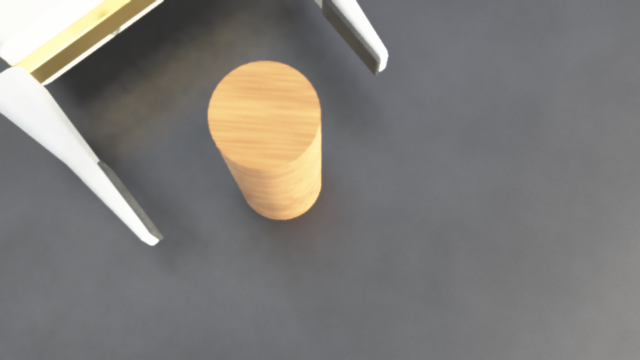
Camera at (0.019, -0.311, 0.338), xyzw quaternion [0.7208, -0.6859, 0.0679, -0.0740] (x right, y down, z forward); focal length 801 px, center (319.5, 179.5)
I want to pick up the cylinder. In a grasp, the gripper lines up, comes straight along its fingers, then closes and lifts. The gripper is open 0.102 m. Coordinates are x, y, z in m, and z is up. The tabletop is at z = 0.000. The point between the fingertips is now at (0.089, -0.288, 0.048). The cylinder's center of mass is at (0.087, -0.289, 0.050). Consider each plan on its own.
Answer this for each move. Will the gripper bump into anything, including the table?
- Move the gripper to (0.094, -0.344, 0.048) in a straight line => Yes
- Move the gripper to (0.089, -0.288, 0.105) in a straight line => No
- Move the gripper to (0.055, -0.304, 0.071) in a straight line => No
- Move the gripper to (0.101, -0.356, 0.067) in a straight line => Yes
